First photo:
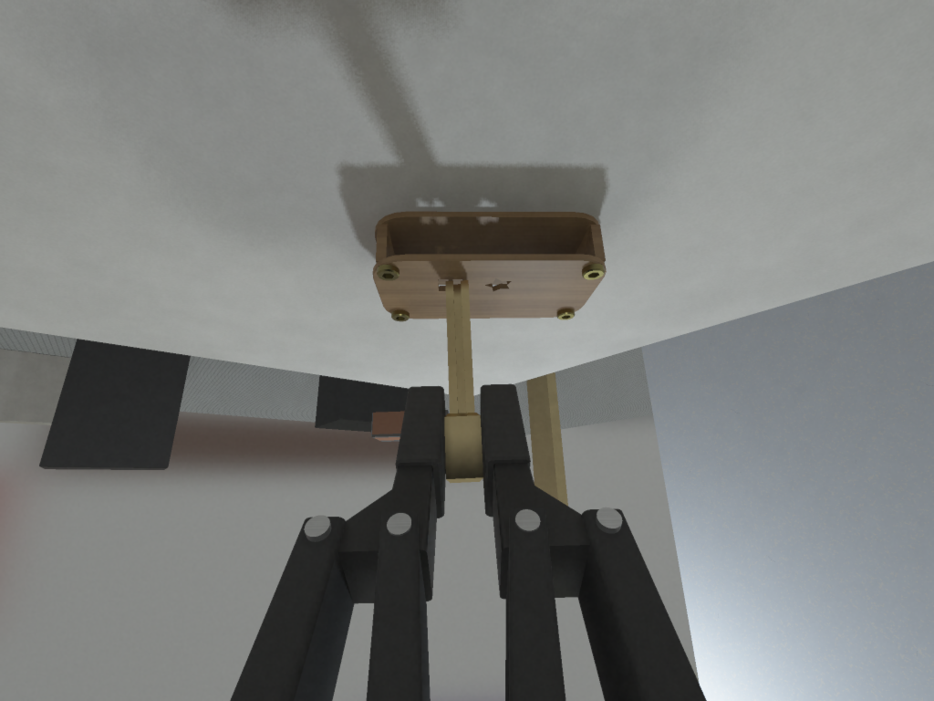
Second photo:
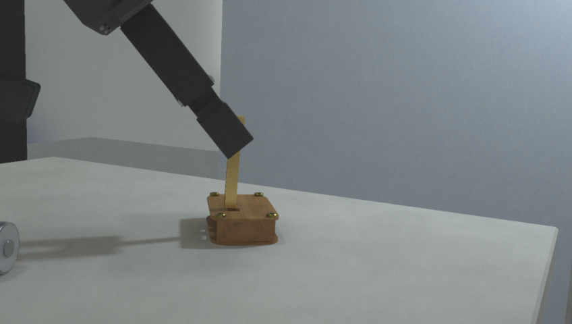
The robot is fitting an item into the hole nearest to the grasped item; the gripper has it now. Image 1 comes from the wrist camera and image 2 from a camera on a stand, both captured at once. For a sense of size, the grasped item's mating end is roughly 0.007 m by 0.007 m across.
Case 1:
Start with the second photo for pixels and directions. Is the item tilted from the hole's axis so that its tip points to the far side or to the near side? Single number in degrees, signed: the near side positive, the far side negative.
+1
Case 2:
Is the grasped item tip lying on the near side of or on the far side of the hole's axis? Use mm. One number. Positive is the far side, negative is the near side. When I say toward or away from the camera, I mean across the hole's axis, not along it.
+1.8
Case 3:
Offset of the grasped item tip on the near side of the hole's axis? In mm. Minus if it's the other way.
-1.8
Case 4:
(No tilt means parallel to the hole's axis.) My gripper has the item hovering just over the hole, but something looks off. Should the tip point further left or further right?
Further right.
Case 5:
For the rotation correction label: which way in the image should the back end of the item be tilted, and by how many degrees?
Left, 2°
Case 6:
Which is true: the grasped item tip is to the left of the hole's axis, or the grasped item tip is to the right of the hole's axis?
Left
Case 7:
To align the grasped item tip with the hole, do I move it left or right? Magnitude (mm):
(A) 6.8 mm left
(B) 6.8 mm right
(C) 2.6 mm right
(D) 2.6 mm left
C
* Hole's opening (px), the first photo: [450, 285]
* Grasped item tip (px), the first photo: [457, 285]
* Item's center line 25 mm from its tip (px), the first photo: [460, 362]
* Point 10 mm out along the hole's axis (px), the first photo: [450, 314]
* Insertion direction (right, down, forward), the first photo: [-0.03, -0.95, 0.32]
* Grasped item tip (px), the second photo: [229, 206]
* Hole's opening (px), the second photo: [233, 209]
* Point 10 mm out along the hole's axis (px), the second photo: [234, 194]
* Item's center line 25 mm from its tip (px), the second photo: [232, 168]
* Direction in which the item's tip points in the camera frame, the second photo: [-0.08, 0.99, 0.12]
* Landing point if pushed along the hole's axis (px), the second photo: [229, 209]
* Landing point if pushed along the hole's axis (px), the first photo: [457, 281]
